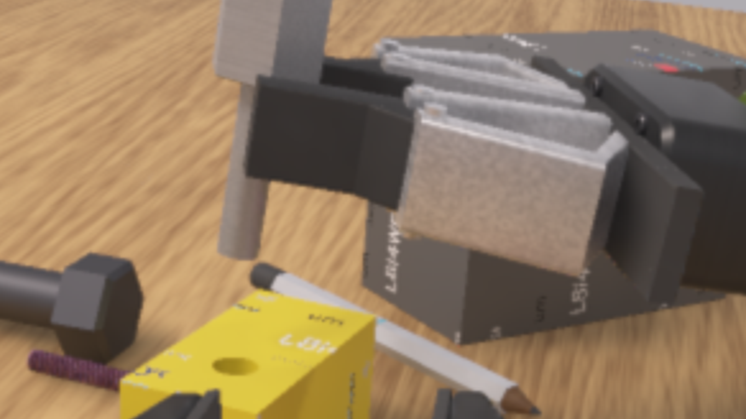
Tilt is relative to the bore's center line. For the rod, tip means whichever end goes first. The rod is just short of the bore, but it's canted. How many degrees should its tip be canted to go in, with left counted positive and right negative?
-6°
